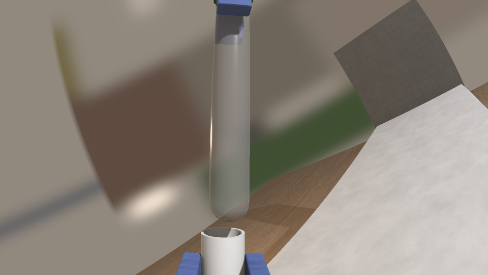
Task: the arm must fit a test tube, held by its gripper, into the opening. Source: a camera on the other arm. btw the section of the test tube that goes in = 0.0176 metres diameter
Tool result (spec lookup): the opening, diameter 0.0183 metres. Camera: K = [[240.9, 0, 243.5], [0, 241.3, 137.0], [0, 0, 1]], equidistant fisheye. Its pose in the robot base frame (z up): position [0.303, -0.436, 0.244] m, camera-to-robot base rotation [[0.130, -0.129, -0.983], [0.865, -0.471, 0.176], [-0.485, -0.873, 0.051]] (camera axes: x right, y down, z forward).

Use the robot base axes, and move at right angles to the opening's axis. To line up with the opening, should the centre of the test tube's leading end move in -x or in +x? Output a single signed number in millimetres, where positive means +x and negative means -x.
-7
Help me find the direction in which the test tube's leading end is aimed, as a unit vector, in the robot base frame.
[-0.01, -0.49, -0.87]
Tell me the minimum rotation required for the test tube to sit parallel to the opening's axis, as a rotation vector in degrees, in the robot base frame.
[0, -1, 0]
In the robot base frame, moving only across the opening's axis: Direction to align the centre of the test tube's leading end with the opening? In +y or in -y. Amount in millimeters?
-y, 2 mm
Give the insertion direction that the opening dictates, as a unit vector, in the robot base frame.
[0.00, -0.50, -0.87]
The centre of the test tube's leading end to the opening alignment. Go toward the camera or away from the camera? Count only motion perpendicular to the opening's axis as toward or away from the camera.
away
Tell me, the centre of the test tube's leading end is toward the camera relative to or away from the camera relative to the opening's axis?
toward
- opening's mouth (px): [222, 232]
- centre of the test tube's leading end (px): [229, 221]
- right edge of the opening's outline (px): [241, 232]
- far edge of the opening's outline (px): [223, 227]
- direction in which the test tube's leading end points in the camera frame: [-0.01, 0.99, -0.12]
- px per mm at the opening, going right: 2.1
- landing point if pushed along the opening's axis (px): [229, 236]
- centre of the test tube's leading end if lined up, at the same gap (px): [222, 218]
